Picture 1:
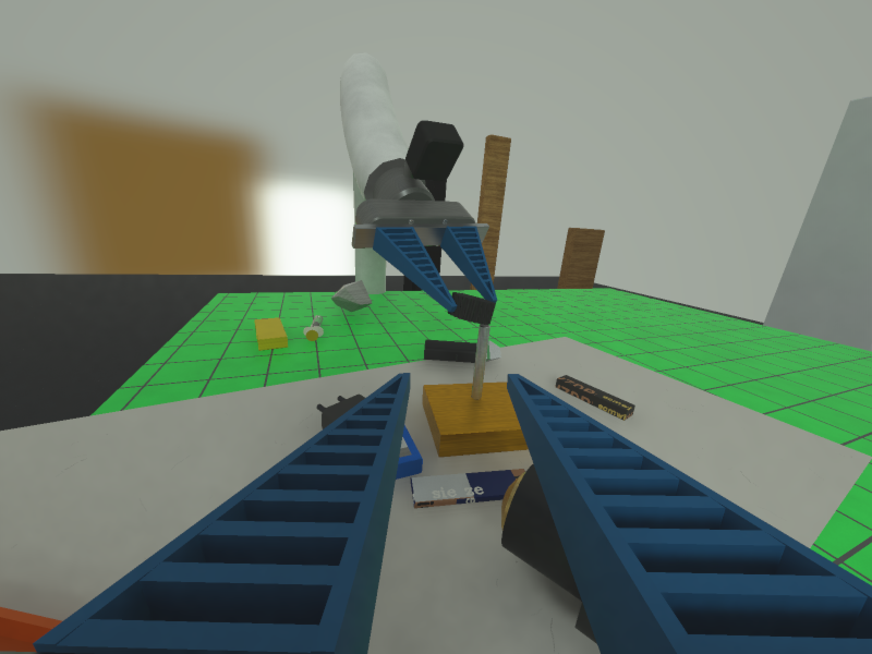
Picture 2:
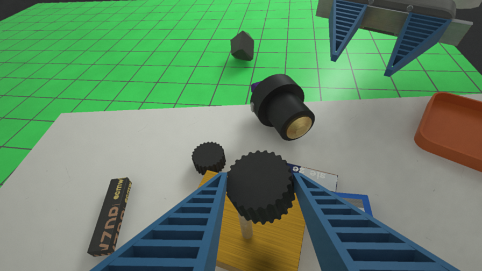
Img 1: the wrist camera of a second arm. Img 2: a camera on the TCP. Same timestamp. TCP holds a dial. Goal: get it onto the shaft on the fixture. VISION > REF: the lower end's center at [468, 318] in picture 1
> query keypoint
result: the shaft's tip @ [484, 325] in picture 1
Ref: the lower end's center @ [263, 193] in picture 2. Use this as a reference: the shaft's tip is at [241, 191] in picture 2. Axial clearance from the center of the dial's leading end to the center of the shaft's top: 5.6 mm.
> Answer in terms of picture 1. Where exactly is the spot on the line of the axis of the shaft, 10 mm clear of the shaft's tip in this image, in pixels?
[486, 312]
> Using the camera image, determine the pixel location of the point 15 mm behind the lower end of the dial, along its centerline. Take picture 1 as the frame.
[473, 299]
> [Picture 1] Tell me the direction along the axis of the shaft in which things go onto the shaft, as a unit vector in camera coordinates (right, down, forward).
[-0.07, 0.95, 0.30]
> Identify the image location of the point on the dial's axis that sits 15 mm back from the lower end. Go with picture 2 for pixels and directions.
[257, 178]
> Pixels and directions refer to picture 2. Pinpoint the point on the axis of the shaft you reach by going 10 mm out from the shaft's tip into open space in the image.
[239, 181]
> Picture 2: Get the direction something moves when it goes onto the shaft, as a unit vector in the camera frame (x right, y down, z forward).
[0.08, 0.68, 0.73]
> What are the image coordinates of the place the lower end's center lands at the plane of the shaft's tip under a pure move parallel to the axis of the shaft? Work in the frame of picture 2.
[263, 198]
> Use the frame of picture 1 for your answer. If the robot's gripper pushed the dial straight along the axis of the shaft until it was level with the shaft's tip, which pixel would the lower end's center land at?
[467, 325]
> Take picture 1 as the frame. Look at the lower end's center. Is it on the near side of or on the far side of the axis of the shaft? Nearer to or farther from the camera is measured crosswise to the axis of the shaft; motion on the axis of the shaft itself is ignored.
Near side
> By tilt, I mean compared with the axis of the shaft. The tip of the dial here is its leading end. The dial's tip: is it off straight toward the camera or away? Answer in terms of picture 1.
Toward, by 8°.
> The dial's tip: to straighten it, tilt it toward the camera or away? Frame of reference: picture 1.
Away, by 8°.
